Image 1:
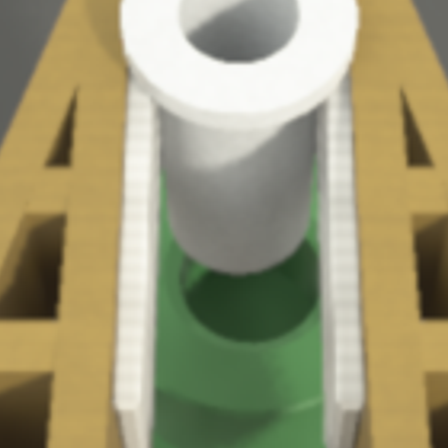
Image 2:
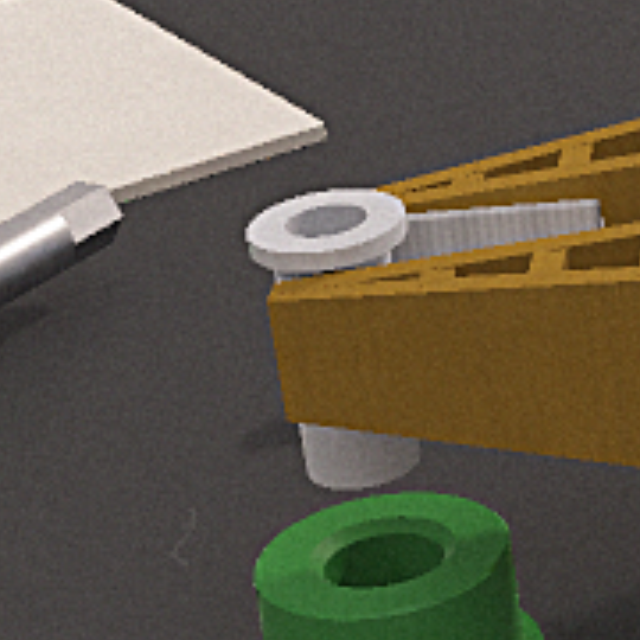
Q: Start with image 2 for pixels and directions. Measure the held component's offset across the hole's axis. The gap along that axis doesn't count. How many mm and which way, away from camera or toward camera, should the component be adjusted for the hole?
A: 1.0 mm away from the camera.
